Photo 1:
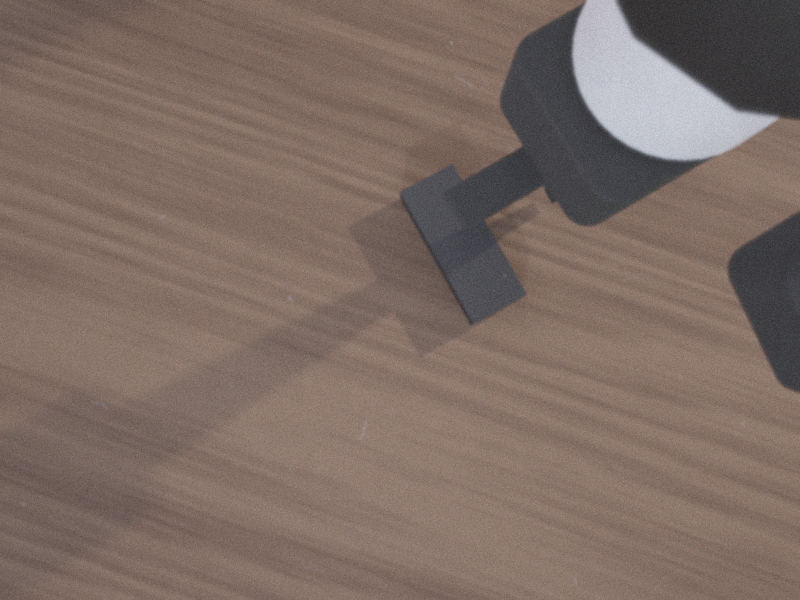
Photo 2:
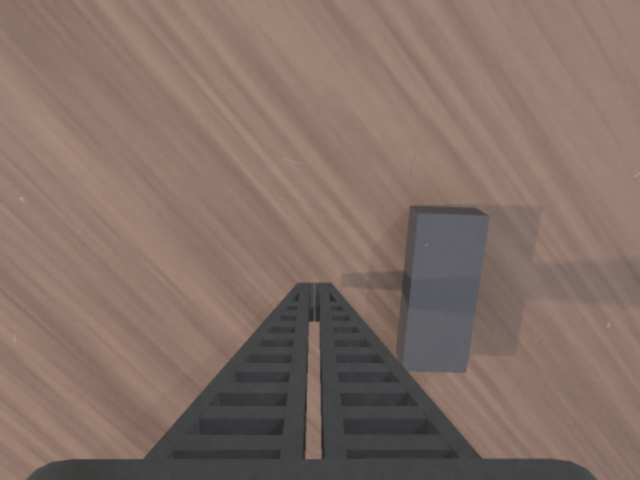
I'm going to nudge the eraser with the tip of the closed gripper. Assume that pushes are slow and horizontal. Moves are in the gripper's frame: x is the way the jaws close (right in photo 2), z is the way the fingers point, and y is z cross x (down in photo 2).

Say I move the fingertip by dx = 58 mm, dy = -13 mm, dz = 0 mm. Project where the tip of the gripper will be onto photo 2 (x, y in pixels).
(477, 255)

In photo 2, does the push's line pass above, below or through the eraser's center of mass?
Above it

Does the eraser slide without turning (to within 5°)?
No.

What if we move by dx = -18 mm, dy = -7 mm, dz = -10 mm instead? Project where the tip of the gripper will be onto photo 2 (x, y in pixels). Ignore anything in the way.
(261, 281)

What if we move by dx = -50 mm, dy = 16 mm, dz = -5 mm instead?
(173, 336)
